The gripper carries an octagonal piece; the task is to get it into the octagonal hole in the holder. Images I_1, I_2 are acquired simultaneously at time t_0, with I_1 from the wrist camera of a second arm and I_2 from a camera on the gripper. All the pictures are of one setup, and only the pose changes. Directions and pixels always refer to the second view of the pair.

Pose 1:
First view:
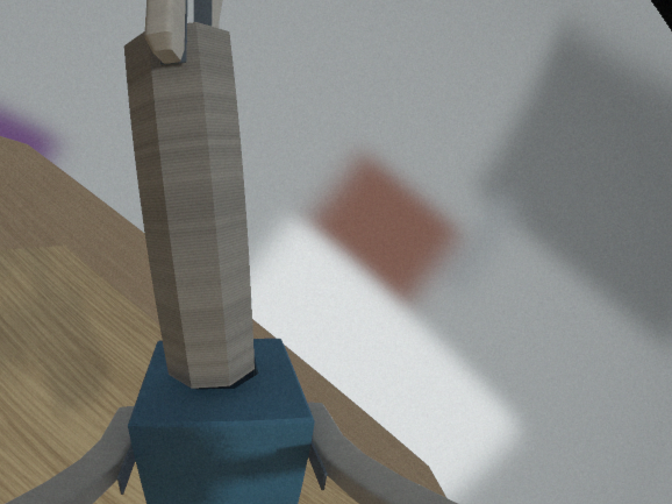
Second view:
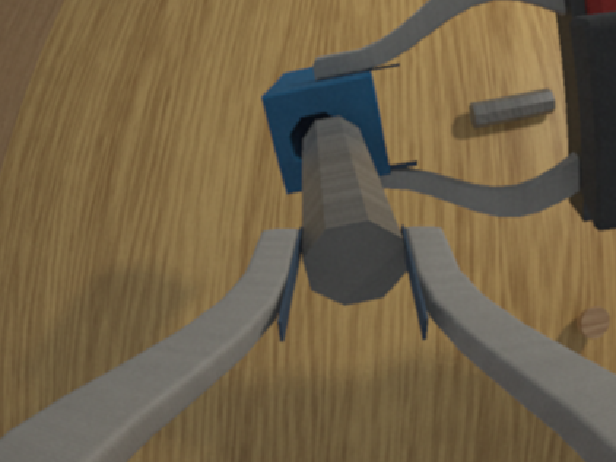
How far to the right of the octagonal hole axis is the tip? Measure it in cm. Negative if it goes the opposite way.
0.49

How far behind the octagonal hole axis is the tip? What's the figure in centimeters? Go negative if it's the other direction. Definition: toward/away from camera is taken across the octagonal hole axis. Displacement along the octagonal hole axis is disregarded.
-0.06

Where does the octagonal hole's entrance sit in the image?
(319, 142)

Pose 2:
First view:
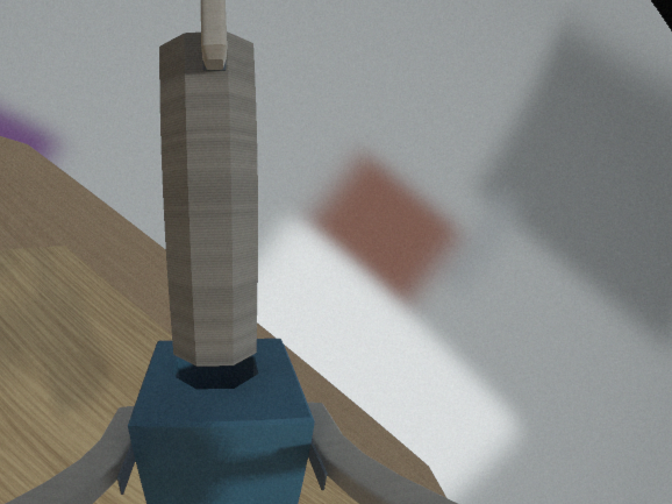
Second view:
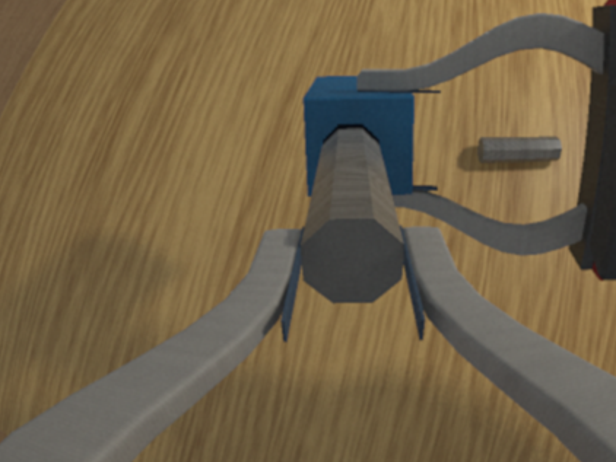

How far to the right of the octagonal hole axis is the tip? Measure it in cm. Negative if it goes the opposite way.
0.00

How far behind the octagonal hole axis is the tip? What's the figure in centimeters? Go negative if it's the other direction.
0.00

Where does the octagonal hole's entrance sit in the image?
(350, 151)

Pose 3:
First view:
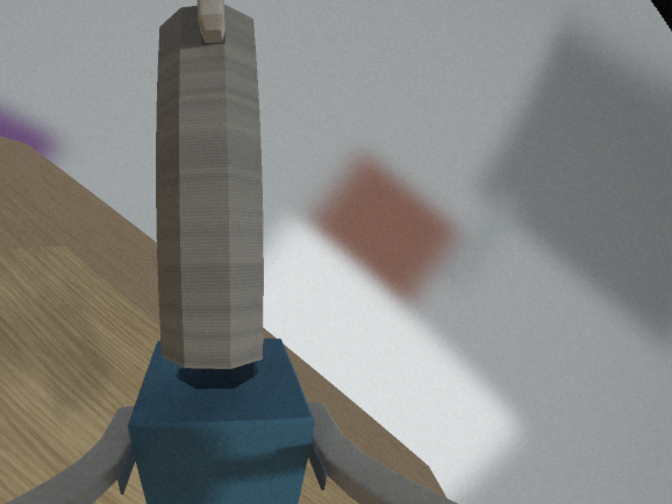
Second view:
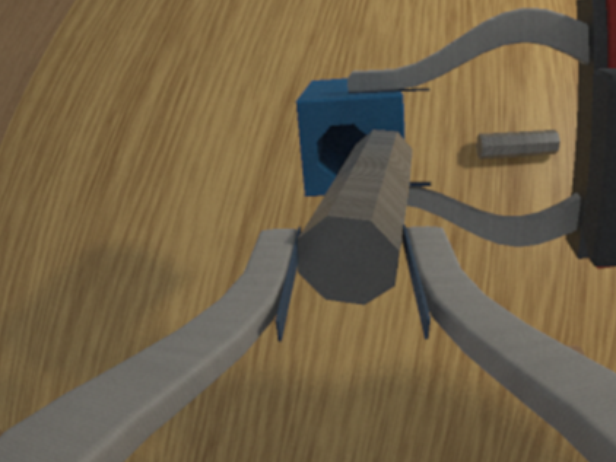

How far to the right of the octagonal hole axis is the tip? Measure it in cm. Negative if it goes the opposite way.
1.38

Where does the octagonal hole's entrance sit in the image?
(344, 151)

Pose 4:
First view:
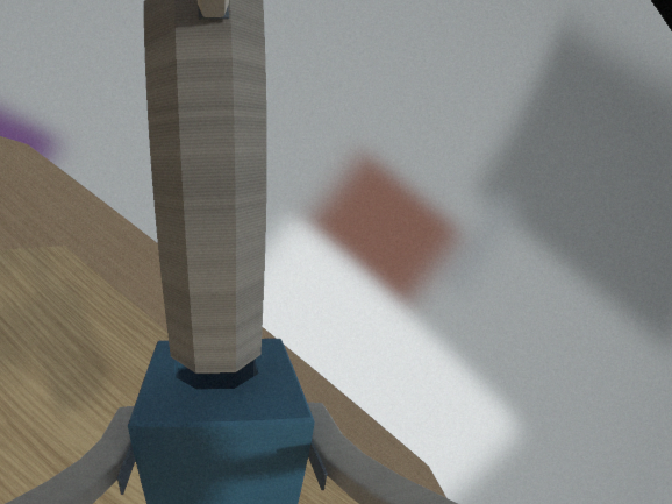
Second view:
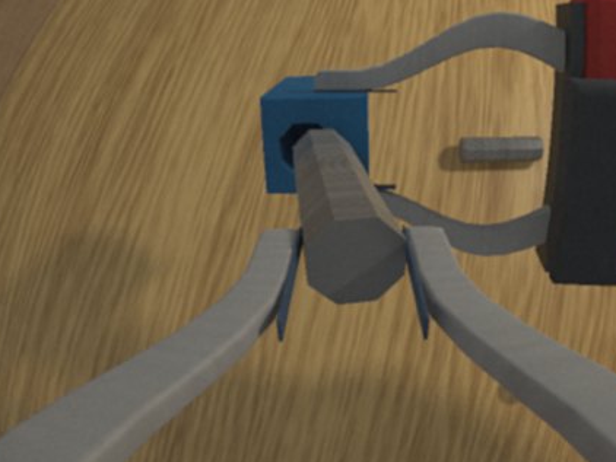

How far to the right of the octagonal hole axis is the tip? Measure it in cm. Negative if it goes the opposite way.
0.58

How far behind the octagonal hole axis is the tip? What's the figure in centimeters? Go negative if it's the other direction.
-0.20

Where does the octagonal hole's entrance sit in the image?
(306, 150)

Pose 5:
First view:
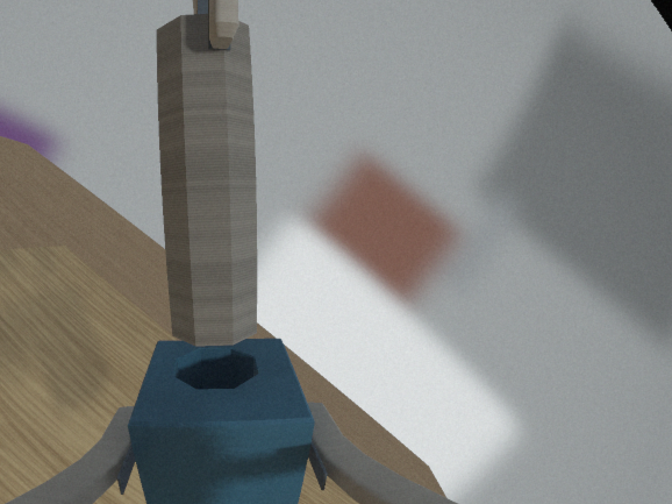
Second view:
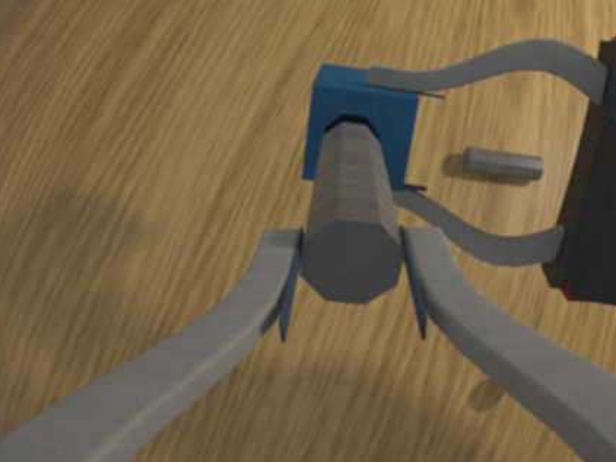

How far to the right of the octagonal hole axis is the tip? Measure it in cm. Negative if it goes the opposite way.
-0.03

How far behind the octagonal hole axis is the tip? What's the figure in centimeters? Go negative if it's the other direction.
-0.01

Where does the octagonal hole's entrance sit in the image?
(350, 142)

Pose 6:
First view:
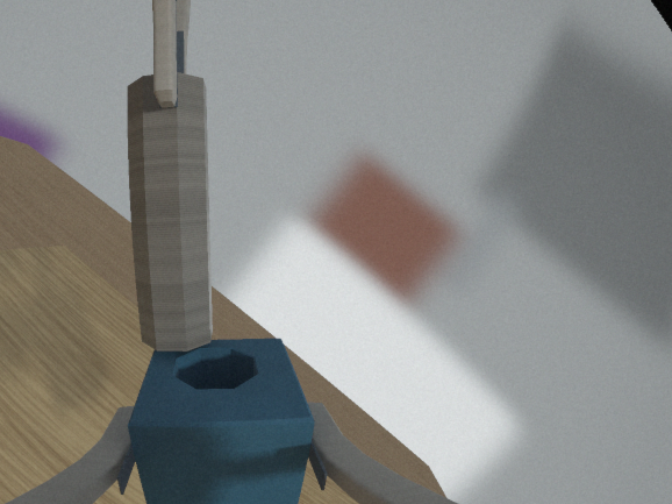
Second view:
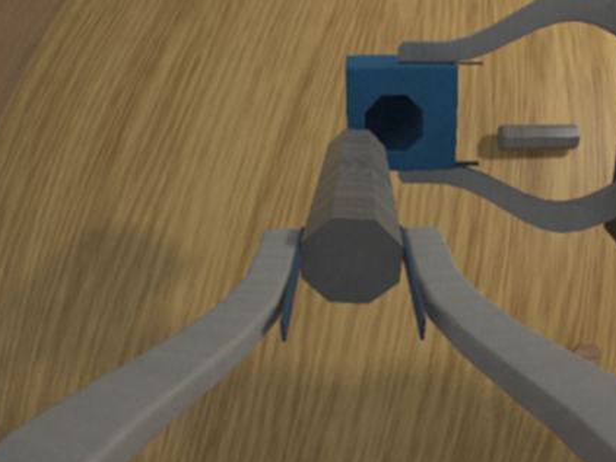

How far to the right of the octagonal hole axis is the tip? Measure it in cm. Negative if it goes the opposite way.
-1.56

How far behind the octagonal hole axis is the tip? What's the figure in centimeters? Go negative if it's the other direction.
0.77

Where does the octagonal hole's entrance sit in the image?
(393, 124)
